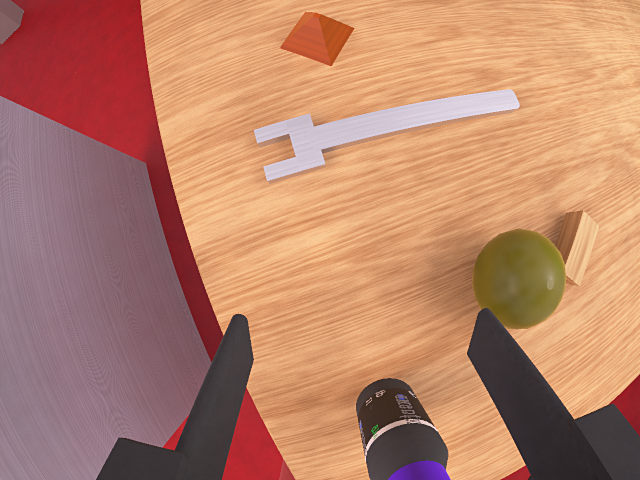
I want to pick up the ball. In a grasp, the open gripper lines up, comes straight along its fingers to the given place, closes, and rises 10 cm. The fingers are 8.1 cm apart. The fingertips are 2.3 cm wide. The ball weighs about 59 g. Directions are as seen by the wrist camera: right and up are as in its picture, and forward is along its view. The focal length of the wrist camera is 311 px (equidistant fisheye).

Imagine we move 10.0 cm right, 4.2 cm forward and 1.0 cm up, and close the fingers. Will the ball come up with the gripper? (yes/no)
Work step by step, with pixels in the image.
Open fingertips: (467, 288) and (573, 280)
Their height above the table: 3.3 cm
Way in: clear.
The fingers overlap it by 2.3 cm from their tips.
Width at the pads: 5.4 cm
Once gripped, the pads press on it about 10° from head-on.
Weight: about 59 g
Center of mass: (519, 279)
The pads can hold that.
Answer: yes

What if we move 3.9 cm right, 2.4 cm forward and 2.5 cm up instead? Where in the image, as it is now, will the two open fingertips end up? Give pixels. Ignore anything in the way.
(354, 263) and (518, 260)

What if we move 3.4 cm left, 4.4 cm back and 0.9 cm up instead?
(88, 342) and (425, 361)

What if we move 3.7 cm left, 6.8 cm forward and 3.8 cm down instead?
(219, 360) and (353, 364)

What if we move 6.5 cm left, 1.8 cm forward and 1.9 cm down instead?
(133, 352) and (300, 368)

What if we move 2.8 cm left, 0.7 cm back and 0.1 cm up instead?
(173, 336) and (406, 341)

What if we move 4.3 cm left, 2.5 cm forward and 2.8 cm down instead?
(179, 371) and (350, 380)
